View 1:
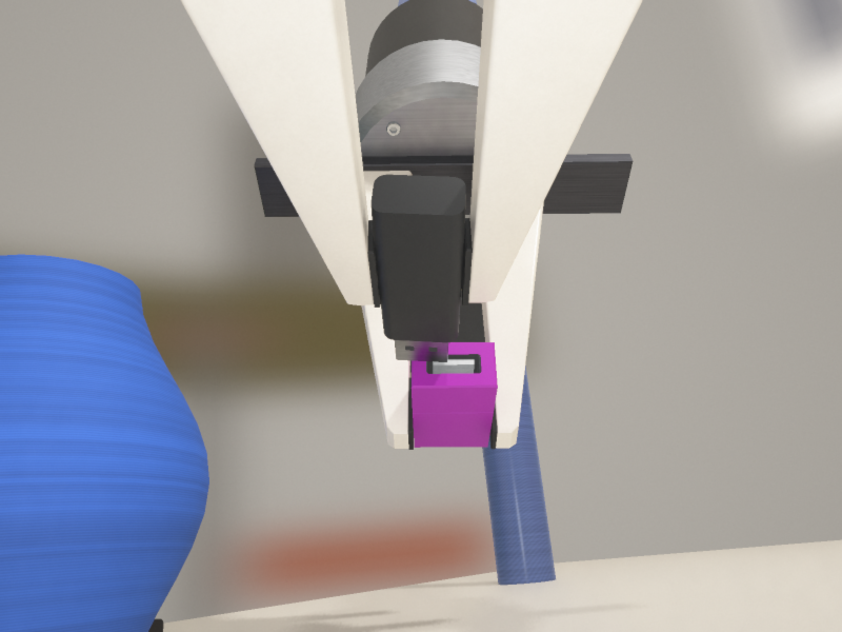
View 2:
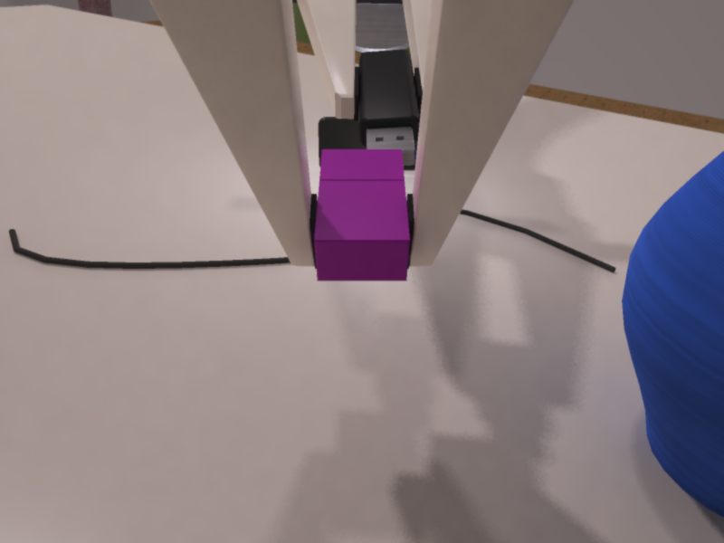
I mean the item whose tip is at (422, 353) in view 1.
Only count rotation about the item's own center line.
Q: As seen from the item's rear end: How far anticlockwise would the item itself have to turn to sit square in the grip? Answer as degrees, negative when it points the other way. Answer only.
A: +5

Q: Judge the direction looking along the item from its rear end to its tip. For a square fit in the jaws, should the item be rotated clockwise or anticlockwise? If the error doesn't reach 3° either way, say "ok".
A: anticlockwise

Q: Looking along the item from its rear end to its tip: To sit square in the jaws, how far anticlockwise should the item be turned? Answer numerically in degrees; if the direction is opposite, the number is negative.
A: +5
